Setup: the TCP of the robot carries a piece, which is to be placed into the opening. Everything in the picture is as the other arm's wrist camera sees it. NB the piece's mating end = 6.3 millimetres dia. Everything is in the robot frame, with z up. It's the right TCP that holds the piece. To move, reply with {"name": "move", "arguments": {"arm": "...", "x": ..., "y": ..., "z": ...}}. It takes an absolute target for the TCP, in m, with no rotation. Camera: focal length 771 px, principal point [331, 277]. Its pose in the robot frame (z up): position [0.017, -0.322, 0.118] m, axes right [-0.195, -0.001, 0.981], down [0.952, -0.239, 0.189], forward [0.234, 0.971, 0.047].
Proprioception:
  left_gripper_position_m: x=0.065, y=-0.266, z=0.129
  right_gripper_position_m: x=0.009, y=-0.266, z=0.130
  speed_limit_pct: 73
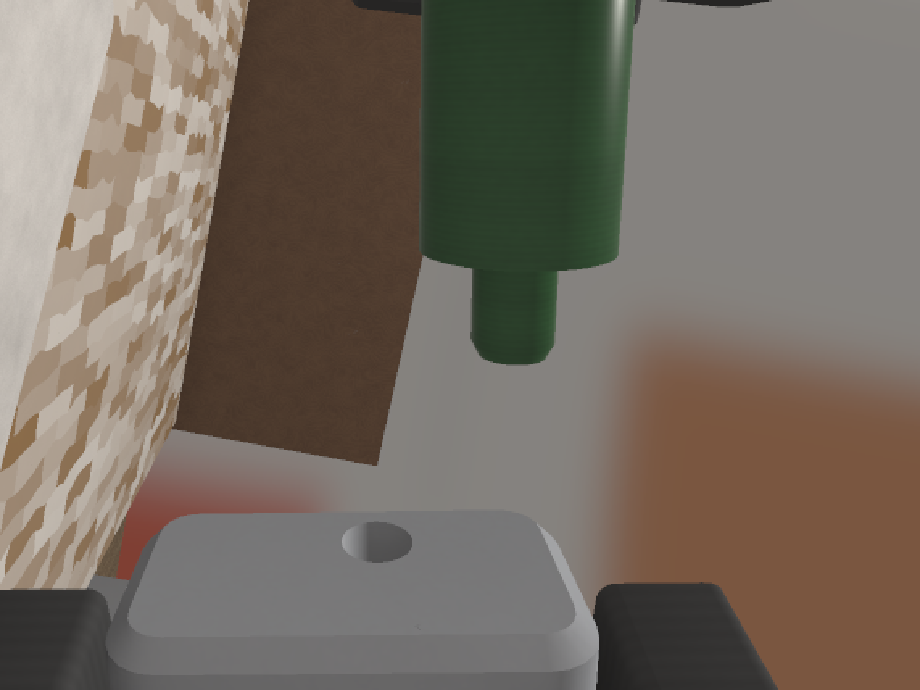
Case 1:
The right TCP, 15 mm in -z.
{"name": "move", "arguments": {"arm": "right", "x": 0.009, "y": -0.266, "z": 0.115}}
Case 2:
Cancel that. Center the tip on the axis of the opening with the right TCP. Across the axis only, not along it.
{"name": "move", "arguments": {"arm": "right", "x": 0.011, "y": -0.260, "z": 0.120}}
